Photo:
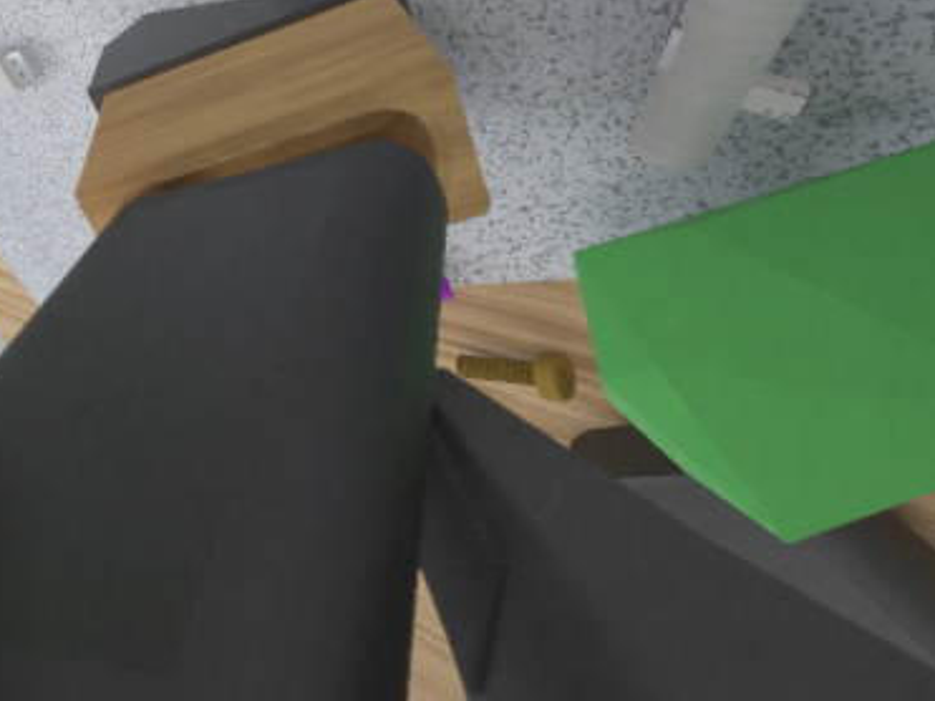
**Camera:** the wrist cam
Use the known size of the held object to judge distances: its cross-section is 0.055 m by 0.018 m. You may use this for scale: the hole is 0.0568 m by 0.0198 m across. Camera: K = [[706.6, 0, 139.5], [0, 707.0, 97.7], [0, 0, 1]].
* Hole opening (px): [277, 200]
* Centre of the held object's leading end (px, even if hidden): [263, 218]
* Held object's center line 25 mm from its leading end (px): [212, 322]
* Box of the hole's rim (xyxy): [126, 114, 439, 275]
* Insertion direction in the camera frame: [0.09, -0.42, 0.90]
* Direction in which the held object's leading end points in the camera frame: [0.40, -0.39, 0.83]
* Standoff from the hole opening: 13.8 mm
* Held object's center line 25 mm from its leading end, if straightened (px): [276, 332]
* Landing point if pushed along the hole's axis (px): [257, 173]
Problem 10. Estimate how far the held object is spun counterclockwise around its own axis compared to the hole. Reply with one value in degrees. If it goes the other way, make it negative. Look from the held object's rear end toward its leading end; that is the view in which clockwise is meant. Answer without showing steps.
4
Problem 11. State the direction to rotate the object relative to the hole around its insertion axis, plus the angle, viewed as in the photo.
clockwise, 4°
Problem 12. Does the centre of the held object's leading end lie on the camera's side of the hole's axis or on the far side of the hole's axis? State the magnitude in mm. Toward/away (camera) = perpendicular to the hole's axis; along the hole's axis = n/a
6.0 mm to the camera's side
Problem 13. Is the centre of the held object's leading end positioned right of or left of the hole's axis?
Left
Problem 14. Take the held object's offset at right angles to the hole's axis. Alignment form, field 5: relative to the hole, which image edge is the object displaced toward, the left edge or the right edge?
Left edge
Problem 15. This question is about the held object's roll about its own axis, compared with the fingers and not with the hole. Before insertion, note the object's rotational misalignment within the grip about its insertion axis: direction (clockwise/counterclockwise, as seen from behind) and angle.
Counterclockwise, 30°
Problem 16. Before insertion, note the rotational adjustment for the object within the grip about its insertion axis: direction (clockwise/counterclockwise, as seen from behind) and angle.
Clockwise, 30°
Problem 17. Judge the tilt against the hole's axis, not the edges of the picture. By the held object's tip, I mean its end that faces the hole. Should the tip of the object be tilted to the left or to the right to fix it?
The tip should be tilted to the left.
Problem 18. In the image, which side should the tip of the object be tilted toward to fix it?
Left
